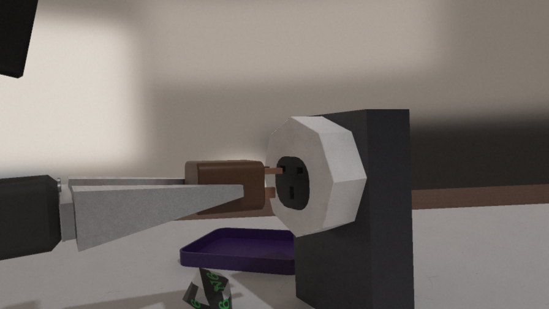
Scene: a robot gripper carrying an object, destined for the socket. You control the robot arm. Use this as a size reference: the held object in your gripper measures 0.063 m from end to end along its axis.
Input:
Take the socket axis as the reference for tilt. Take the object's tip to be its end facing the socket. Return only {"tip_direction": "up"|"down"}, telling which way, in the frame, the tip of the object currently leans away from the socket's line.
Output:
{"tip_direction": "down"}

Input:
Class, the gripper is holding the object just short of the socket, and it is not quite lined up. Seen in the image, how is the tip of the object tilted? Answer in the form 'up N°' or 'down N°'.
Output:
down 4°

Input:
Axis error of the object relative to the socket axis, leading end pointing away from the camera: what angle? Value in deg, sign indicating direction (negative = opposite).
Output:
-5

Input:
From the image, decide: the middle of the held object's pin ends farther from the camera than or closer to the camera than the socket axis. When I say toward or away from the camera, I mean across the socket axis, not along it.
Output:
Farther

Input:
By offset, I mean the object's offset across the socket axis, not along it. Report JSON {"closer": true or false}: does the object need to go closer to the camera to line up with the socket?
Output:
{"closer": true}

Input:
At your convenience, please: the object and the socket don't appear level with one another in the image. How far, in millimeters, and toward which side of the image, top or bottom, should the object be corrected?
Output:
Toward the bottom, 2 mm

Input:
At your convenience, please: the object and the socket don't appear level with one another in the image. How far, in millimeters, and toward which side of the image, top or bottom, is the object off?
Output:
Toward the top, 2 mm
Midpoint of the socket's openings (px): [291, 182]
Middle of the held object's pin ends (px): [274, 182]
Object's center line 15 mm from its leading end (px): [256, 183]
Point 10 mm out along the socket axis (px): [279, 184]
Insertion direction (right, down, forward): [0.85, -0.06, 0.52]
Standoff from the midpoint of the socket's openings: 8 mm
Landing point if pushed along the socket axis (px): [283, 181]
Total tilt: 6 deg
